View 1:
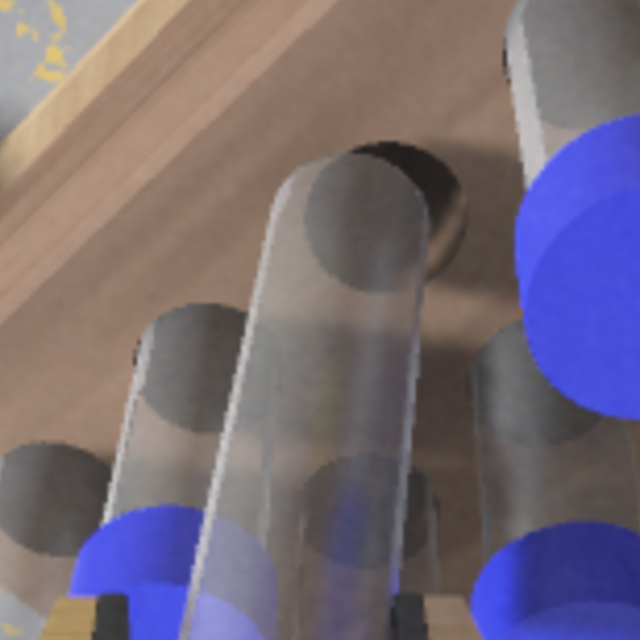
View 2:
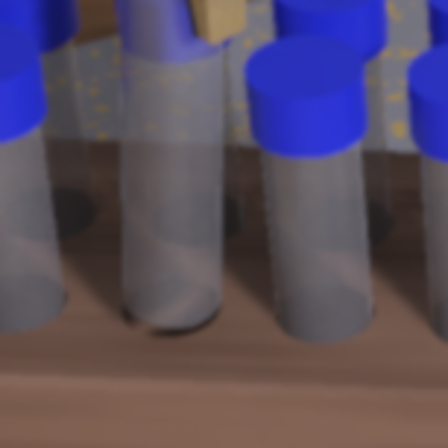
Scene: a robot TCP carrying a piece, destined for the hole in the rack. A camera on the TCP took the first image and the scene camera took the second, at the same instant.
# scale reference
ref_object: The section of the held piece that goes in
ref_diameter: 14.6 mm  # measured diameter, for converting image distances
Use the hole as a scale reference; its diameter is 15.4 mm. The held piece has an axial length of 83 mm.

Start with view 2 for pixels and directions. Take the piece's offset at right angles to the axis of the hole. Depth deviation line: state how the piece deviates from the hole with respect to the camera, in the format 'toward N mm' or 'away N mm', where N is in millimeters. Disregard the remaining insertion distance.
toward 4 mm
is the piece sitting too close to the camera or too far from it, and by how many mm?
too close to the camera, 4 mm
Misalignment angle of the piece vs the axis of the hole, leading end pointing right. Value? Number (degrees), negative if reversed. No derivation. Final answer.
-5.1
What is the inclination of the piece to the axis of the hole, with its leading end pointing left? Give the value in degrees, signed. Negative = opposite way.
+5.1
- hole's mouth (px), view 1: (385, 220)
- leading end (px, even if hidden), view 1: (350, 221)
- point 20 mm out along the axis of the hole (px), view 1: (386, 327)
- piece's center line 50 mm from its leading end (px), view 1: (295, 584)
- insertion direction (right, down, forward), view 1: [0.05, -0.67, 0.74]
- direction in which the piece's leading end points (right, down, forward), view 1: [0.12, -0.71, 0.69]
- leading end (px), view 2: (172, 303)
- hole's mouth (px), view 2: (171, 308)
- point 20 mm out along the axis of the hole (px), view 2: (158, 203)
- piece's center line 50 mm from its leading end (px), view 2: (171, 30)
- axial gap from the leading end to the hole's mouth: 4 mm
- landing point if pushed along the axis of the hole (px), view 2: (174, 321)
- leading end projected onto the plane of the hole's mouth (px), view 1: (351, 203)
